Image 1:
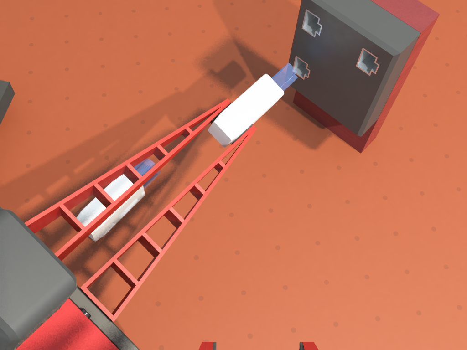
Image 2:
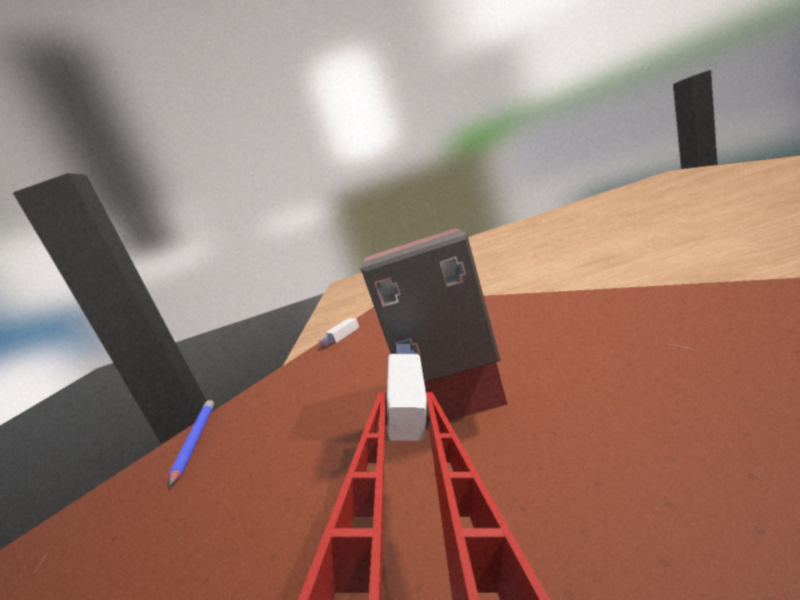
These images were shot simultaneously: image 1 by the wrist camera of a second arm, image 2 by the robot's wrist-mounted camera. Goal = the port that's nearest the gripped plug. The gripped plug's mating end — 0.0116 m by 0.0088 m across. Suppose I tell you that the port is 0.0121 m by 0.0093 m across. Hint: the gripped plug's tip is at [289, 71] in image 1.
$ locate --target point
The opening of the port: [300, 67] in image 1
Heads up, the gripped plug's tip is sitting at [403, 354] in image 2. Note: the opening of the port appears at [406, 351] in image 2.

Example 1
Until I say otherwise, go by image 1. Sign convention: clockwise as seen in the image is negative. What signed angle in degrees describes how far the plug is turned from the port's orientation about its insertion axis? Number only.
-18.1
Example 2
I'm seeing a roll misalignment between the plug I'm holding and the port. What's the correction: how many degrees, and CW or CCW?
18.1° CCW
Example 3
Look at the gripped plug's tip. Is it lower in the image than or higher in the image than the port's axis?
higher
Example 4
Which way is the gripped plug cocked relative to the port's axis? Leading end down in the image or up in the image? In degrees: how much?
0.0 degrees
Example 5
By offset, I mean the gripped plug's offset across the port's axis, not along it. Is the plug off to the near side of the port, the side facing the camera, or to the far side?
near
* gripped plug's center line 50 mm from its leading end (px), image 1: [225, 129]
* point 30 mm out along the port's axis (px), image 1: [263, 100]
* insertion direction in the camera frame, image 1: [0.67, -0.64, 0.37]
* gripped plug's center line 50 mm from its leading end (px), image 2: [406, 416]
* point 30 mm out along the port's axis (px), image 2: [409, 381]
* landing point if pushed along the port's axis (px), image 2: [402, 347]
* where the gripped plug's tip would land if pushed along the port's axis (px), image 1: [298, 63]
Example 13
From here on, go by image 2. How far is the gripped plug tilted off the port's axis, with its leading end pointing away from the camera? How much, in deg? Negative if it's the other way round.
0.0
